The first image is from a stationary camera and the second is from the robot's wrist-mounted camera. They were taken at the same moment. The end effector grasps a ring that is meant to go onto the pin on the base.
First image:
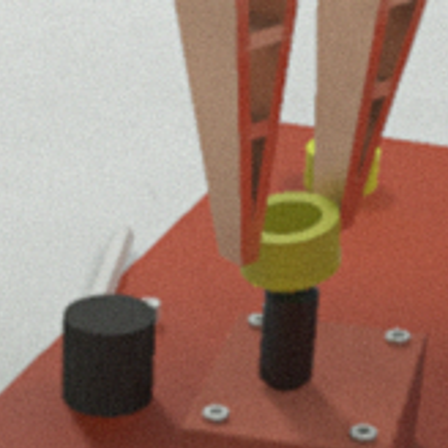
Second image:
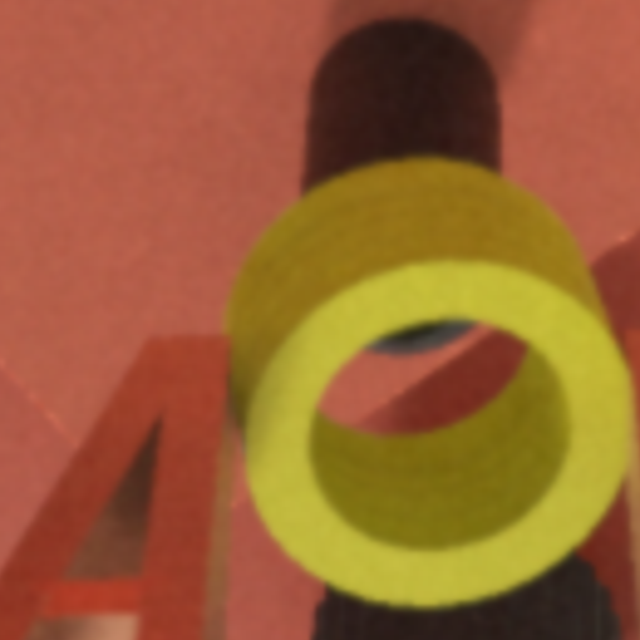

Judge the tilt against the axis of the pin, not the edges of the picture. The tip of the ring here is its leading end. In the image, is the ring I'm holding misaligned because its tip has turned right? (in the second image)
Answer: No
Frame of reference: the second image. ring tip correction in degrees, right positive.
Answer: 10
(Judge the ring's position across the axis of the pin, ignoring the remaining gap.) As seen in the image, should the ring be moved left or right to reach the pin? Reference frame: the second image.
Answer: Left
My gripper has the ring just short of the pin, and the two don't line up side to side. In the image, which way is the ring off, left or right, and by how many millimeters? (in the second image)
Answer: Right, 1 mm
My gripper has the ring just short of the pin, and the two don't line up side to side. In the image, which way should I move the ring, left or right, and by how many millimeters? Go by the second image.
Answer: Left, 1 mm
